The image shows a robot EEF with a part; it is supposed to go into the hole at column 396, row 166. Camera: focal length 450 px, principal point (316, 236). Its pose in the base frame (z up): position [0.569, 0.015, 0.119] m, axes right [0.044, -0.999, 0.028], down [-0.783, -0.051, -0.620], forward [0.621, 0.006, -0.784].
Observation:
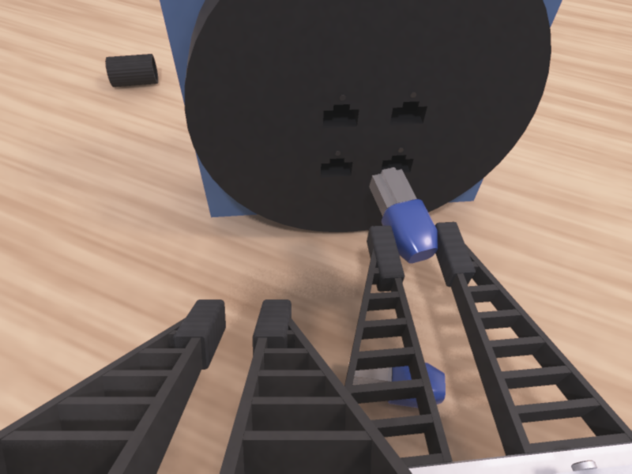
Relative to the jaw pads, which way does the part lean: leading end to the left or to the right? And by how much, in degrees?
Left, 12°
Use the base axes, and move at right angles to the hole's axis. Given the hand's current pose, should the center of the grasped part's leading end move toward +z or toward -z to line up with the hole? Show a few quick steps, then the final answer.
Move to the right ≈ 5.4 mm, along [0.14, -0.92, 0.36]
Move further from the camera ≈ 8.2 mm, along [0.05, -0.35, -0.93]
z: 5.4 × 0.36 + 8.2 × -0.93 = -5.7 mm
Answer: -z
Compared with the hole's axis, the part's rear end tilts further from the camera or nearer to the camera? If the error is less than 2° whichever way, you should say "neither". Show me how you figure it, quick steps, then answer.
If it were straight, the part would be seen about 47° from end-on
It's seen about 60° from end-on
Its rear end leans 60 - 47 = 13° further from the camera, so its leading end points nearer to the camera
Answer: Further
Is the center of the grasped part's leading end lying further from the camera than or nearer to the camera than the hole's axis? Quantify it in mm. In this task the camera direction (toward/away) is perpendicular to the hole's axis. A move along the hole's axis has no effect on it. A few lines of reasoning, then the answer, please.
Leading end at (385, 177), hole at (396, 166)
Gap along the axis ≈ 11.5 mm
Pushed straight in, it lands at (379, 156)
Its miss has a component of 15.0 px nearer to the camera
Scale that way ≈ 1.84 px/mm
Offset = 15.0 / 1.84 = 8.2 mm
Answer: Nearer, 8.2 mm
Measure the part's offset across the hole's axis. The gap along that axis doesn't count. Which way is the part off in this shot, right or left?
It's off to the left.
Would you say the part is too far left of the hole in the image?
Yes
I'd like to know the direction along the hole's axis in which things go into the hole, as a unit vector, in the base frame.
[0.99, 0.15, 0.00]
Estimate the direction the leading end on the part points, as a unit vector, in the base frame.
[0.92, 0.35, 0.16]
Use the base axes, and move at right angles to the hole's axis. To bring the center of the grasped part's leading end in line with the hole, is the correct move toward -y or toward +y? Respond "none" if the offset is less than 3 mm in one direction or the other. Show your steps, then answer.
Move to the right ≈ 5.4 mm, along [0.14, -0.92, 0.36]
Move further from the camera ≈ 8.2 mm, along [0.05, -0.35, -0.93]
y: 5.4 × -0.92 + 8.2 × -0.35 = -7.8 mm
Answer: -y
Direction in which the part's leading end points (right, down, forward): [-0.30, -0.84, 0.45]
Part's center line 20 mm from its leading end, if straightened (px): (397, 218)
